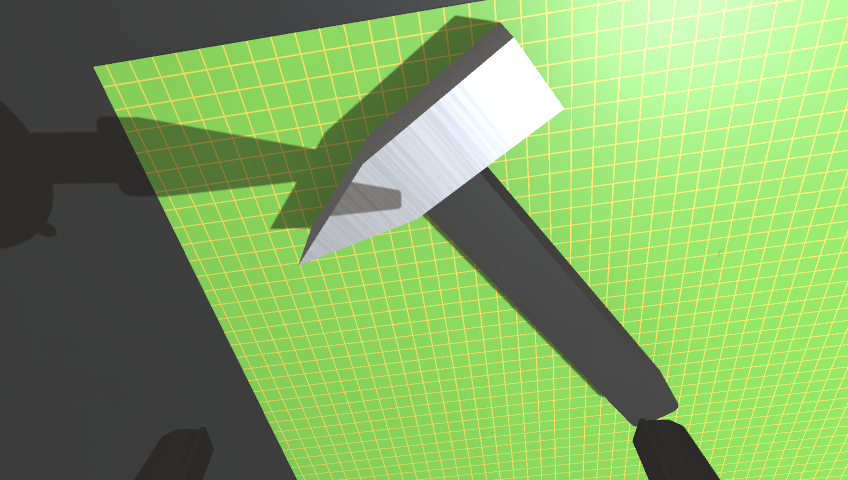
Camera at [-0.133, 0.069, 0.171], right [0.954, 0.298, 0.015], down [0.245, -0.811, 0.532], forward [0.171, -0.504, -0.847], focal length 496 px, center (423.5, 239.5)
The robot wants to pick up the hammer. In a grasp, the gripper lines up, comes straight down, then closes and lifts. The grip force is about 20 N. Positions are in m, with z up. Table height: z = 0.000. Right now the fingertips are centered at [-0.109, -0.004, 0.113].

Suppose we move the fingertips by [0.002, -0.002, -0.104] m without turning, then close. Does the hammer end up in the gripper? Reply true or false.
false
